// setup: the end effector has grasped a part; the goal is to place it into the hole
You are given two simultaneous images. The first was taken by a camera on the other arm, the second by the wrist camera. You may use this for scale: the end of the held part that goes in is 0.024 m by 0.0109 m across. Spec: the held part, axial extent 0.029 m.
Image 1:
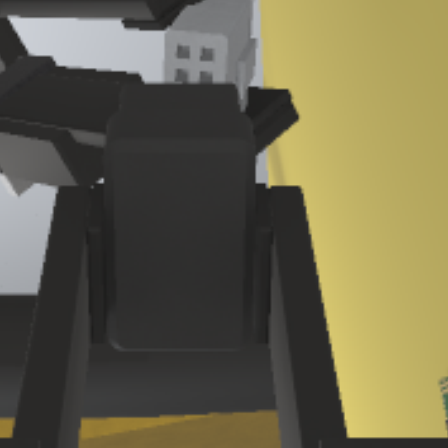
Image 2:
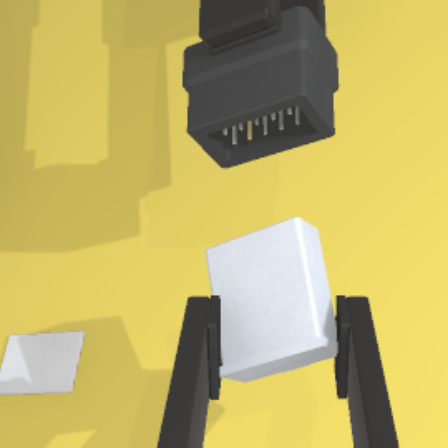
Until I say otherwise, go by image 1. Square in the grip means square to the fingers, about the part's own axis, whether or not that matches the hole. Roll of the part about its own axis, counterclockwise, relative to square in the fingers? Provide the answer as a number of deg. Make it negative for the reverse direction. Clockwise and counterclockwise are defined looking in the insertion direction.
28
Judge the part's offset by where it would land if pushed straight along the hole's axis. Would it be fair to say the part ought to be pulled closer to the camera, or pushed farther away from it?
pushed
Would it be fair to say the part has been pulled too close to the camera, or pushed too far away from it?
pulled
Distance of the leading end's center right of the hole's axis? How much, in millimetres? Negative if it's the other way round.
2.3
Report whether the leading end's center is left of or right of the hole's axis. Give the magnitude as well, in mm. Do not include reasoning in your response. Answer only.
right, 2.3 mm
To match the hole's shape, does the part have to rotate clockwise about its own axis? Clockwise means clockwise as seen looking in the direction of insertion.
yes
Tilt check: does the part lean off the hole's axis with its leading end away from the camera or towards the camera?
towards
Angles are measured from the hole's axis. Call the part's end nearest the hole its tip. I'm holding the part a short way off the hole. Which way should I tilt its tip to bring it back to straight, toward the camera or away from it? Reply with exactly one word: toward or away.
away
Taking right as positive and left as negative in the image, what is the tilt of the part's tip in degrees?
-11°
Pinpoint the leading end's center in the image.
[192, 100]
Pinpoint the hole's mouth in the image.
[179, 174]
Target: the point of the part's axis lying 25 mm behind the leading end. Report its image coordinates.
[216, 58]
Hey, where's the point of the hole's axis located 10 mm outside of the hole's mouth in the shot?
[179, 147]
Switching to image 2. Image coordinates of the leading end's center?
[261, 239]
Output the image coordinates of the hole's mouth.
[261, 134]
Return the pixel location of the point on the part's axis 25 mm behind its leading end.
[279, 346]
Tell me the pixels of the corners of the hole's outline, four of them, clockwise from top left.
[204, 135], [298, 105], [318, 132], [227, 160]
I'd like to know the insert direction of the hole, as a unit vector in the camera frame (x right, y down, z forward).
[-0.03, -0.91, 0.42]
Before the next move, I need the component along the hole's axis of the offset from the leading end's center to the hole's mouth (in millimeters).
26.7 mm
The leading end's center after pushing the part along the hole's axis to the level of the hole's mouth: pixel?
[260, 140]
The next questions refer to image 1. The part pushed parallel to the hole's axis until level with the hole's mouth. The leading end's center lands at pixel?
[194, 167]
